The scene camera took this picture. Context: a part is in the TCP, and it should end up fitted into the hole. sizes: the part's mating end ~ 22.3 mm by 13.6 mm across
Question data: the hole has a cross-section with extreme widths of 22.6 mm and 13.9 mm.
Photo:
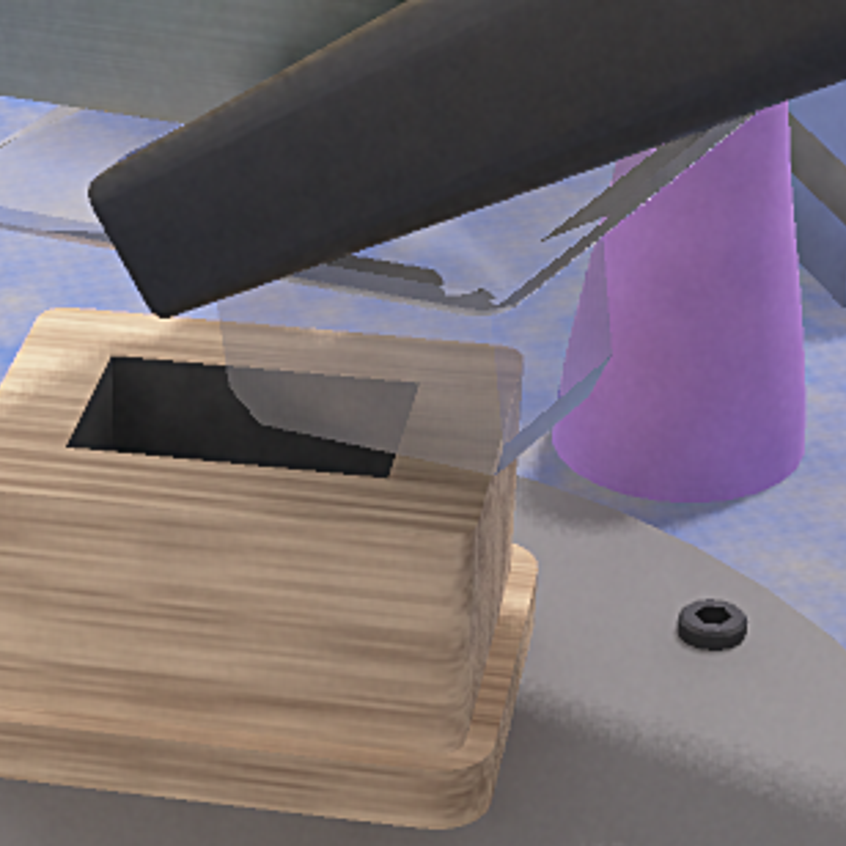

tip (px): (423, 410)
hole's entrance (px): (245, 414)
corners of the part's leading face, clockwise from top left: (260, 424), (356, 349), (589, 396), (495, 475)
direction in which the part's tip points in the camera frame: [0.16, 0.81, 0.56]
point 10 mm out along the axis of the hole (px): (245, 286)
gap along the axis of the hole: 2 mm
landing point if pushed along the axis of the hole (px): (421, 441)

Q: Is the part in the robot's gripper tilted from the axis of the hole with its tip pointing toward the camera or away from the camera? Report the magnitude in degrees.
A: 1° toward

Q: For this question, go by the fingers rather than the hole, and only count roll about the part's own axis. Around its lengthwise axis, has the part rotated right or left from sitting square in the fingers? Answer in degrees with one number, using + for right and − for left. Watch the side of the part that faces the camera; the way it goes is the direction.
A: -9

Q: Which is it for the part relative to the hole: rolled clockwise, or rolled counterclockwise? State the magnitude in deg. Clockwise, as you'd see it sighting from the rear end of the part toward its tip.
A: 25° clockwise

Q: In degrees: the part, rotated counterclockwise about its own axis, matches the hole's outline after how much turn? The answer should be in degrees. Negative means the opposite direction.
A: 25

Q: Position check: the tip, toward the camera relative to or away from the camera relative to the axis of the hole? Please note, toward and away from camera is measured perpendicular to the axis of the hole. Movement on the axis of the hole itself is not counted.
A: toward

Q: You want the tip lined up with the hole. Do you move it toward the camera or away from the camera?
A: away

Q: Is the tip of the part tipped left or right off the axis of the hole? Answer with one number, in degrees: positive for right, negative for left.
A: 8

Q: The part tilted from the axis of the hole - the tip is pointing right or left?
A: right
